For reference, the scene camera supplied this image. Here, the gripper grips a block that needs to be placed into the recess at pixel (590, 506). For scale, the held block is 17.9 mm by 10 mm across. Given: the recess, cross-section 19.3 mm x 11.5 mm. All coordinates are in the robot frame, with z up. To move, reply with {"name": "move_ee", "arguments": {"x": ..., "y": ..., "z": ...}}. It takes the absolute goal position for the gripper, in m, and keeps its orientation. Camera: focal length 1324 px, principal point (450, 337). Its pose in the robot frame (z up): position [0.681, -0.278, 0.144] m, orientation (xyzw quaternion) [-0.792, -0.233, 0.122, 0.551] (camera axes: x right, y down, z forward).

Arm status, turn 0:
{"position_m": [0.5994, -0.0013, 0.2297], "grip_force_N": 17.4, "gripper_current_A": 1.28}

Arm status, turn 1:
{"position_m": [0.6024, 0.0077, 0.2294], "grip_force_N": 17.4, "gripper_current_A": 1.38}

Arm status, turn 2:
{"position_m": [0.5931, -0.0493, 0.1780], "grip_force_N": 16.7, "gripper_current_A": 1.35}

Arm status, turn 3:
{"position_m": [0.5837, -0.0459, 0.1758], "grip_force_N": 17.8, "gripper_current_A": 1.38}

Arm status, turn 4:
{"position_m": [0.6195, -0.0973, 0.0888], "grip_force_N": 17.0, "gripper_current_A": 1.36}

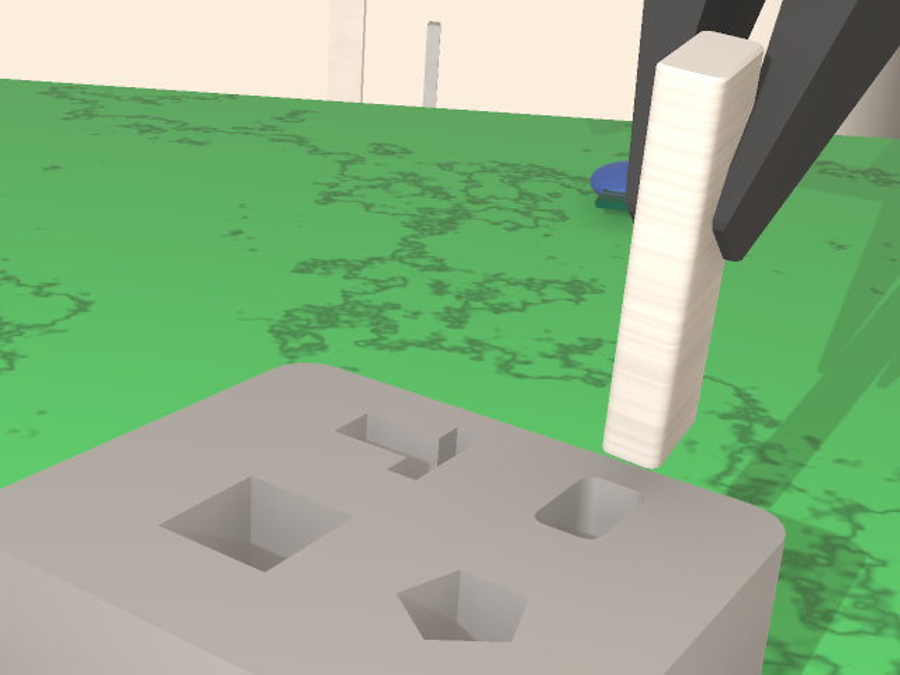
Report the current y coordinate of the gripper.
-0.0973
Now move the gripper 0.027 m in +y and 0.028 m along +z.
{"name": "move_ee", "arguments": {"x": 0.6195, "y": -0.0703, "z": 0.1168}}
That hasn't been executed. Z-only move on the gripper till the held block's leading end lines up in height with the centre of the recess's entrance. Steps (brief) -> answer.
Now at [0.6195, -0.0973, 0.0888]
Move by [0.0000, 0.0000, -0.0069]
x: 0.6195 + 0.0000 = 0.6195
y: -0.0973 + 0.0000 = -0.0973
z: 0.0888 - 0.0069 = 0.0819
Answer: {"name": "move_ee", "arguments": {"x": 0.6195, "y": -0.0973, "z": 0.0819}}
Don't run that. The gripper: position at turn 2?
[0.5931, -0.0493, 0.1780]
